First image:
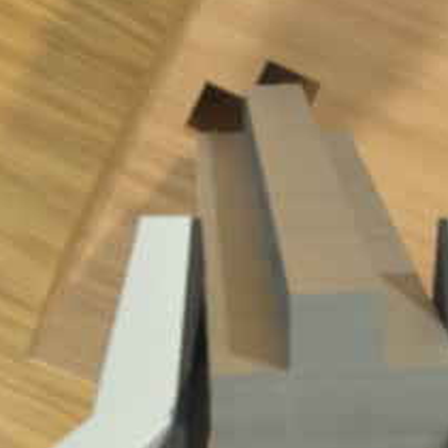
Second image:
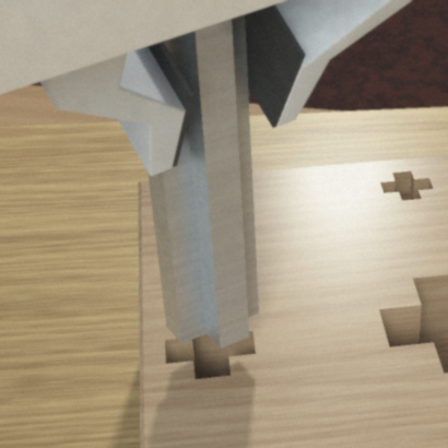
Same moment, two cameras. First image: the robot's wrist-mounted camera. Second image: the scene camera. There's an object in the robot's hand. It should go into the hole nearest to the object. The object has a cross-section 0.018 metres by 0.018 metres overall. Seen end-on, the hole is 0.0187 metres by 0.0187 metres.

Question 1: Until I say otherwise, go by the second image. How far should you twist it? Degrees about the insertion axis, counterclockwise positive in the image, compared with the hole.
-26
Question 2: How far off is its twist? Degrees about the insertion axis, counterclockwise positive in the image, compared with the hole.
+26
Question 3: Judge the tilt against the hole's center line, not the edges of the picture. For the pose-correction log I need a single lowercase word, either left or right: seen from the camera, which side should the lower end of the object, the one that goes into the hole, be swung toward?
right
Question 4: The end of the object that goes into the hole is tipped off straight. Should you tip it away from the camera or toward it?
away
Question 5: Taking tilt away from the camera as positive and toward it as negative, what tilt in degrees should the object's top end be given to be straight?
-3°
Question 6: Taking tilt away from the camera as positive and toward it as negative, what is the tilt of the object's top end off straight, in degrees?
+3°
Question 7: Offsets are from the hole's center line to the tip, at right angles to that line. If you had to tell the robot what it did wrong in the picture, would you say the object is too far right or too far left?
I'd say it's too far right.
